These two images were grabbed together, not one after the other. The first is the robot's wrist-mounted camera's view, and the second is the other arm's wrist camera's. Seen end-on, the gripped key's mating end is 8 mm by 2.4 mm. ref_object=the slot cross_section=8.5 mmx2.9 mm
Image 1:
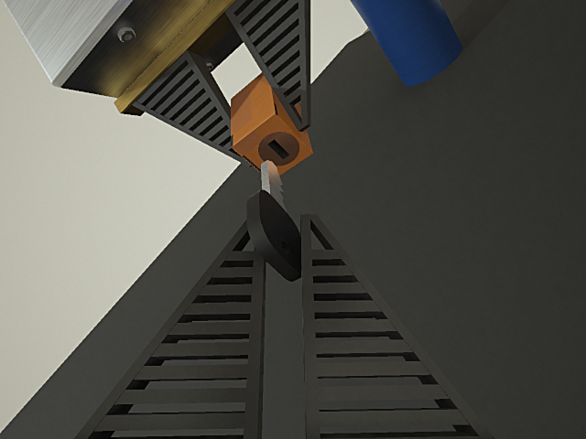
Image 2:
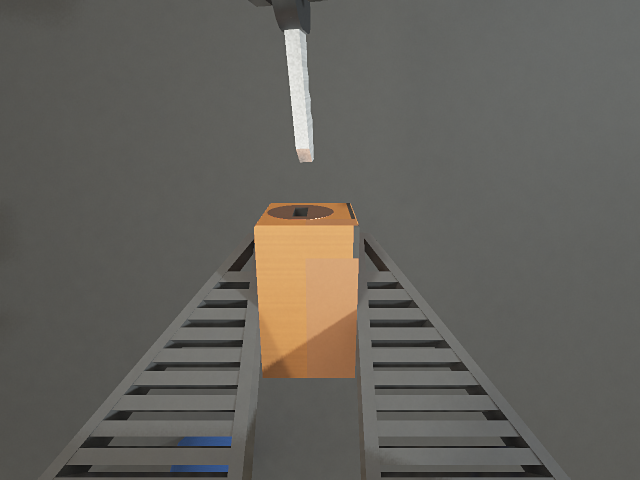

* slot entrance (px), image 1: x=279, y=149
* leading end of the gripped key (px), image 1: x=271, y=166
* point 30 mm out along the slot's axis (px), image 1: x=289, y=214
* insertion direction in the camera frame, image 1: [-0.13, -0.74, 0.67]
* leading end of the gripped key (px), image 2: x=306, y=160
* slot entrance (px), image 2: x=300, y=211
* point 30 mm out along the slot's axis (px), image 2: x=297, y=53
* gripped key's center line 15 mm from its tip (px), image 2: x=299, y=74
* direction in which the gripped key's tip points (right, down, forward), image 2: [0.07, 0.91, 0.40]
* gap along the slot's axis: 10.8 mm
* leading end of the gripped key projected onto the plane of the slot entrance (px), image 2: x=307, y=215
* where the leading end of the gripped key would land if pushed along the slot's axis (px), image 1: x=268, y=145

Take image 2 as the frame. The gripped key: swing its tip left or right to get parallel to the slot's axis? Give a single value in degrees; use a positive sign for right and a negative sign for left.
-4

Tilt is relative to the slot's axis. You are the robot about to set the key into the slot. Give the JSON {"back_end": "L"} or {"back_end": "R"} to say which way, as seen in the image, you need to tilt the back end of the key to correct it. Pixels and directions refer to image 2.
{"back_end": "R"}

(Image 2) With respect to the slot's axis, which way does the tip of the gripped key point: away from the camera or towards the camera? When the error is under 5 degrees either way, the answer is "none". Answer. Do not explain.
away

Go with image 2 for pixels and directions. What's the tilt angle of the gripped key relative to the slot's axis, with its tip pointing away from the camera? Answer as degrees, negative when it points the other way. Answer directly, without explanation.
7

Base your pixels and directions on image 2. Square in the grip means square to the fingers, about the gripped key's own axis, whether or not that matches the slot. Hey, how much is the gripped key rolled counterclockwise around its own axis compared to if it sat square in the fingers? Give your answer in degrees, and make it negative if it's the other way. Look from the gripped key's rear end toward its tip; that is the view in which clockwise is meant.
31

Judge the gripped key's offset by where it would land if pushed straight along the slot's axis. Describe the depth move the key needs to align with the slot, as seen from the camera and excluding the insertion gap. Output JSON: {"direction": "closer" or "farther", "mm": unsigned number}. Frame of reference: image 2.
{"direction": "farther", "mm": 3.6}

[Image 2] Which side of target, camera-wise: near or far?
Near.

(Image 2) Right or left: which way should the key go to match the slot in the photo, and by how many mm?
Left, 1.4 mm

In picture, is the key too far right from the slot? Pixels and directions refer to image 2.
Yes

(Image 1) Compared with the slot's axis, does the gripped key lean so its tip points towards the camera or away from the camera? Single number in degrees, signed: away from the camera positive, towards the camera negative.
8
